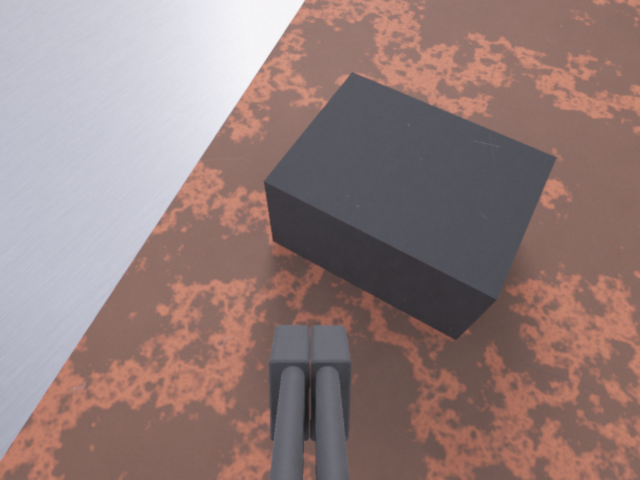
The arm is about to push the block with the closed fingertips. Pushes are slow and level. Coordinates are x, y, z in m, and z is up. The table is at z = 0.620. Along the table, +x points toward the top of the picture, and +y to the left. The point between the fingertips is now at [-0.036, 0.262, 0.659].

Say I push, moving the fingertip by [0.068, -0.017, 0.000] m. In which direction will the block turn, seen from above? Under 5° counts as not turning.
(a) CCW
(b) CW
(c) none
b

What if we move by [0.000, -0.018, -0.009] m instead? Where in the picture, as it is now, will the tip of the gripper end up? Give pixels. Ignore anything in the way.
[370, 369]
